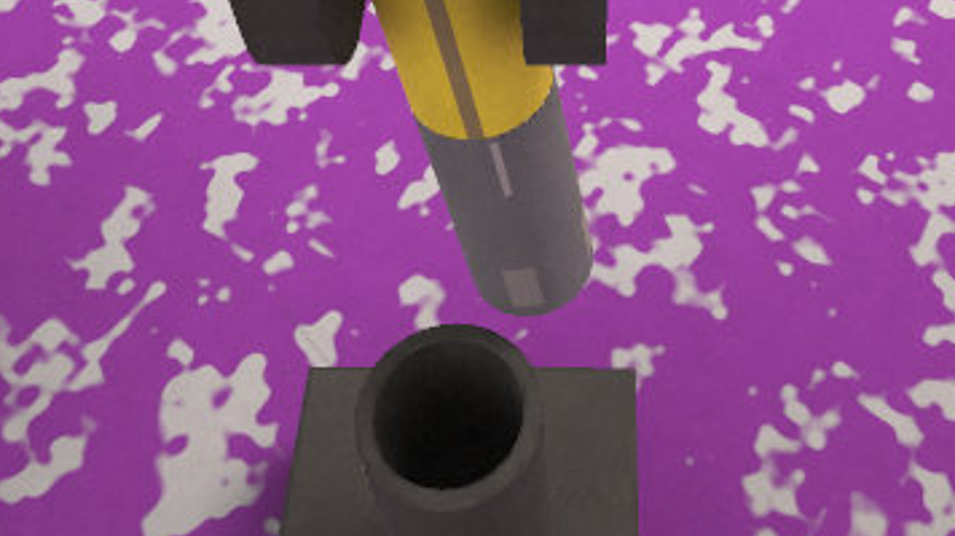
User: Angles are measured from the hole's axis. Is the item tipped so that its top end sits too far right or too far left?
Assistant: left

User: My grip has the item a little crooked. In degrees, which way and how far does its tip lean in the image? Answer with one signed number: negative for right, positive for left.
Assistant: -6°

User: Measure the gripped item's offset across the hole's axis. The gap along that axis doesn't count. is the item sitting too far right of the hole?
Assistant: yes

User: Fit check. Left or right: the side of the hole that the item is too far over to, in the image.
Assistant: Right

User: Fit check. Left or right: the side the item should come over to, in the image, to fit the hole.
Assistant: Left

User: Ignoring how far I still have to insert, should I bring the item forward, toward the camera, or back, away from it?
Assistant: I should bring it forward.

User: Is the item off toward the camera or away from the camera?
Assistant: away from the camera
